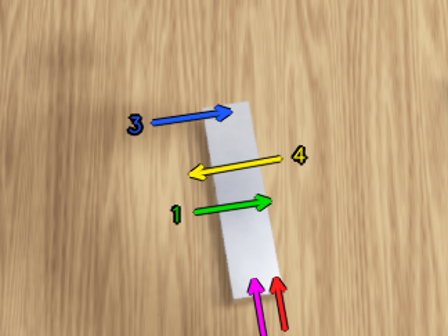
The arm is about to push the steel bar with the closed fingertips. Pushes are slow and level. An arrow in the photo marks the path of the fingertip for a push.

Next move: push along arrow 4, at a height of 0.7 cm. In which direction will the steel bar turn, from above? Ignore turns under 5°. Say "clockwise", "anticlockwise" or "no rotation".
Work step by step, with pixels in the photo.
The push goes from (279, 158) to (191, 174).
In the photo, it goes mostly left.
The center of mass is at (240, 201).
The push's line passes above the center of mass.
Pushing left, above the center of mass, turns it counterclockwise.
Answer: anticlockwise
